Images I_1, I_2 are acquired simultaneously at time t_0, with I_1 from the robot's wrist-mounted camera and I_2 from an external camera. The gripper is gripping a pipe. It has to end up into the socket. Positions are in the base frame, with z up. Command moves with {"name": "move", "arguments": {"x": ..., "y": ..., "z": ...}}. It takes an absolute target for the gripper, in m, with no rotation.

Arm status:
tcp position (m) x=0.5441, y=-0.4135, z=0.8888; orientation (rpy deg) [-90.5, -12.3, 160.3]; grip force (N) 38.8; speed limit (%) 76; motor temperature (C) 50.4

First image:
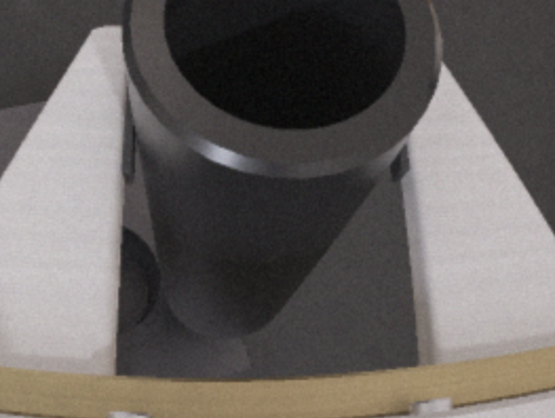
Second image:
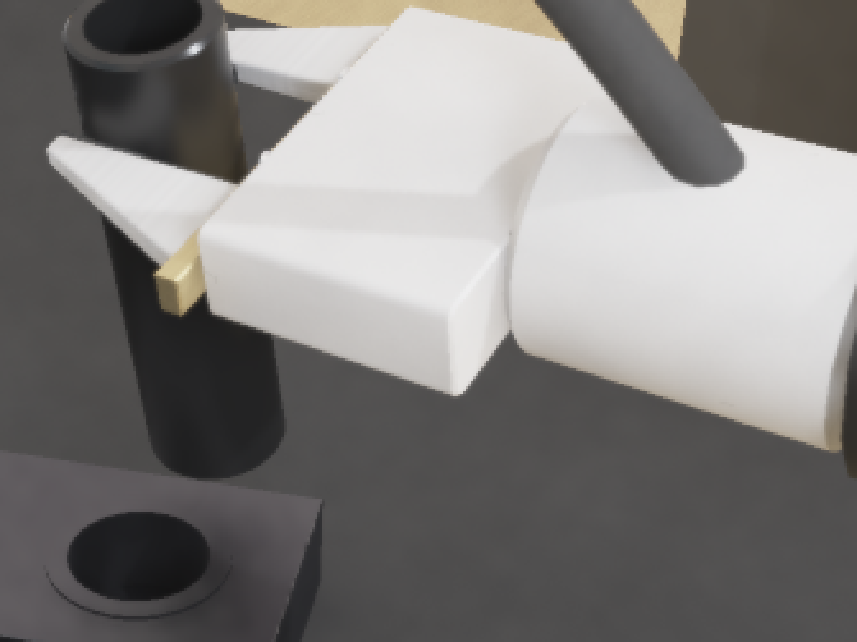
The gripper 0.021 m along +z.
{"name": "move", "arguments": {"x": 0.5441, "y": -0.4135, "z": 0.9098}}
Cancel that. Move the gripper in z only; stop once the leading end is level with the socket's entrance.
{"name": "move", "arguments": {"x": 0.5441, "y": -0.4135, "z": 0.8674}}
